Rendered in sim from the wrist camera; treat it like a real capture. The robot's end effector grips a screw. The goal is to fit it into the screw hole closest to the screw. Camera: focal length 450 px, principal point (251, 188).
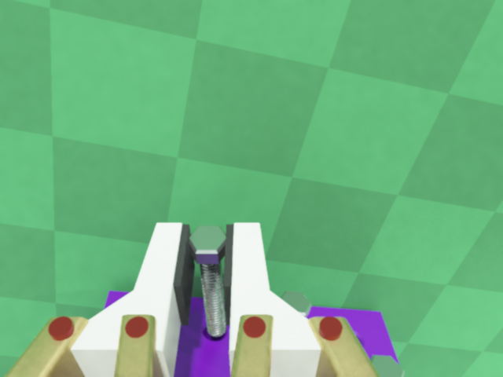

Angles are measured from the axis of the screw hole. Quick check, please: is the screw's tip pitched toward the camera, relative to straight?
No
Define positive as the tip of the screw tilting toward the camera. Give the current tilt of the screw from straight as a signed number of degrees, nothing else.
-9
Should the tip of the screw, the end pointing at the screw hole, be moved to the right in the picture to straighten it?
No
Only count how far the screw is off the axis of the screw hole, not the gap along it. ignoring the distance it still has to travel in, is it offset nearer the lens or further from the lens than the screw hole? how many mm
nearer the lens, 0.7 mm
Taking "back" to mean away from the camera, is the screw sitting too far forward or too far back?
too far forward
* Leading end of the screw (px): (216, 328)
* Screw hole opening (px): (214, 330)
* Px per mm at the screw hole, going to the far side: 2.6
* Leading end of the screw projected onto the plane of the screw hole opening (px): (216, 332)
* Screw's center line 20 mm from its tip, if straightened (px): (225, 284)
